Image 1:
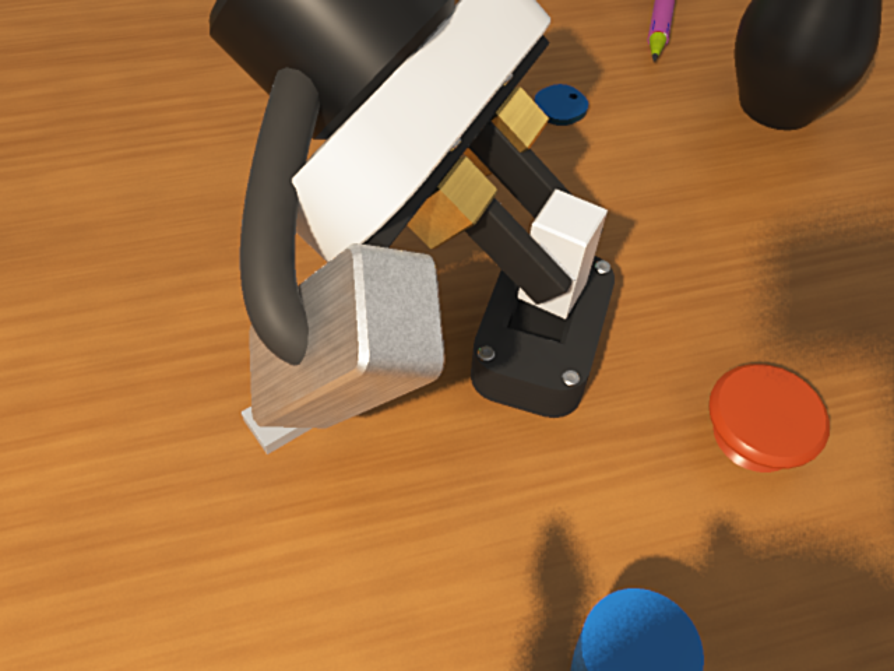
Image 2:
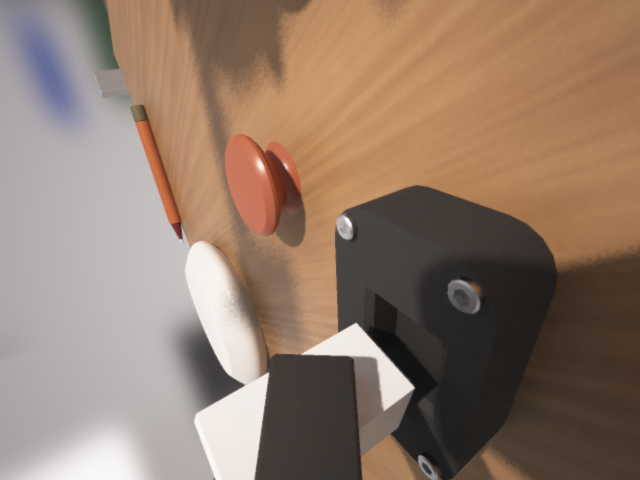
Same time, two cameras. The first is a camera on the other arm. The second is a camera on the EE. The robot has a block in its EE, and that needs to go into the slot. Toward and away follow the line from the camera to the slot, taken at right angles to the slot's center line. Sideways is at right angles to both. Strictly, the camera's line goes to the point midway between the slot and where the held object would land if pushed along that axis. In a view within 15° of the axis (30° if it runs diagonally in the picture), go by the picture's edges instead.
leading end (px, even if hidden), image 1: (551, 291)
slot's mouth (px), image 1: (540, 311)
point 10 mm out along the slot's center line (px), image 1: (544, 293)
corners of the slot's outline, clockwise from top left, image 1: (521, 283), (573, 298), (560, 339), (507, 324)
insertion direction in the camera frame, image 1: [-0.04, 0.57, 0.82]
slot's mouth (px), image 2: (398, 350)
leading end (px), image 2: (379, 373)
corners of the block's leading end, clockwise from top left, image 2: (360, 325), (413, 384), (398, 421), (353, 365)
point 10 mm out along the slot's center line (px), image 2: (362, 374)
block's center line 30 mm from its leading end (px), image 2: (257, 456)
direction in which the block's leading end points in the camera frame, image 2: [0.83, -0.33, 0.45]
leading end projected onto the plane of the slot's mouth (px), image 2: (390, 366)
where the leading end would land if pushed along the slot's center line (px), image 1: (550, 297)
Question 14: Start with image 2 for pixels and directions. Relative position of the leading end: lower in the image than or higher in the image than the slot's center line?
lower
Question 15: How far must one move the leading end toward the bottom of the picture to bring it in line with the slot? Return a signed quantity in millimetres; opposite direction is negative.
-1.7
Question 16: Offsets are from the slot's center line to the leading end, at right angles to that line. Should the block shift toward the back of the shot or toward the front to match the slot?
Toward the front
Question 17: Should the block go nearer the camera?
Yes
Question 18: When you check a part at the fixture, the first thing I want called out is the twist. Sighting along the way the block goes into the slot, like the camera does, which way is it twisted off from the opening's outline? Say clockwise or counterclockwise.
clockwise
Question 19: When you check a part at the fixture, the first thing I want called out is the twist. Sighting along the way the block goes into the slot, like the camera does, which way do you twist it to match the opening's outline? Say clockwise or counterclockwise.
counterclockwise
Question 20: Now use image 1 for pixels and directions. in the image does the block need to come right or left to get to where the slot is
left
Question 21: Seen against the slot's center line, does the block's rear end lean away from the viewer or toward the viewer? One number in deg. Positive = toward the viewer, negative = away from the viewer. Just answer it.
-1
